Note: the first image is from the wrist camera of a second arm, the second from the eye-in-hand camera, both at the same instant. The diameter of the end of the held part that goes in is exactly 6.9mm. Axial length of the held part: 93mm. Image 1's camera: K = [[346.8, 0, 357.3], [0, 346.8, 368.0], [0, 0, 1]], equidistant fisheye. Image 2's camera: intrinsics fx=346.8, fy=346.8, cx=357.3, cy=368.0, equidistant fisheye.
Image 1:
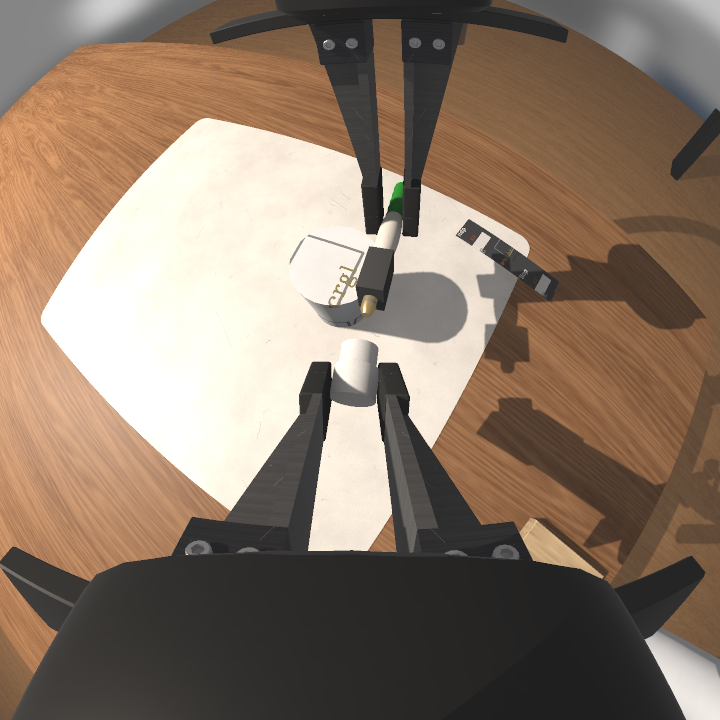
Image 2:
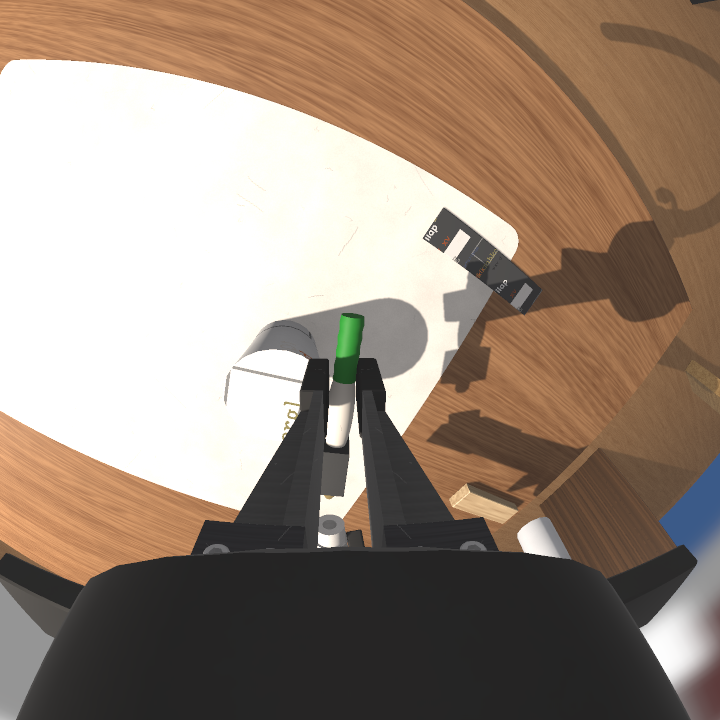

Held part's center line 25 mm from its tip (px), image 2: (333, 458)
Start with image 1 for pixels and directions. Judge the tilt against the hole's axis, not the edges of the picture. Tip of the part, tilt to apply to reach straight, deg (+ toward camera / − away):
3°
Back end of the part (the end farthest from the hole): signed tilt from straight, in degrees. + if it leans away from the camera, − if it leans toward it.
-3°
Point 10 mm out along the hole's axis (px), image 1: (362, 327)
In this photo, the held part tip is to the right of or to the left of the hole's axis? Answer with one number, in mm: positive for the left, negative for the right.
-0.6
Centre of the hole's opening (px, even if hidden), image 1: (360, 347)
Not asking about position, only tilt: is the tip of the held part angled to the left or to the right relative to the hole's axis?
Left
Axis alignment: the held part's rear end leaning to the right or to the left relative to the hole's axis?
Right
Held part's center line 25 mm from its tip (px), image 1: (378, 272)
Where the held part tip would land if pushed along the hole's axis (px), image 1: (360, 350)
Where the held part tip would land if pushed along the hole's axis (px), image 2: (330, 521)
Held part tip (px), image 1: (365, 315)
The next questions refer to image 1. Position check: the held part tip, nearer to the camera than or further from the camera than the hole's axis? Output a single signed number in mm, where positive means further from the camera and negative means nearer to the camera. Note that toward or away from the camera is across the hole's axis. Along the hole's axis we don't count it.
+2.5
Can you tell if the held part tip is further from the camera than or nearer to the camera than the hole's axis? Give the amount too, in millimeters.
2.5 mm further
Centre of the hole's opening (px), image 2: (329, 524)
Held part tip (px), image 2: (328, 496)
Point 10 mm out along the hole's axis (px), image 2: (328, 511)
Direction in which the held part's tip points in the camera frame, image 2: [-0.14, 0.92, 0.36]
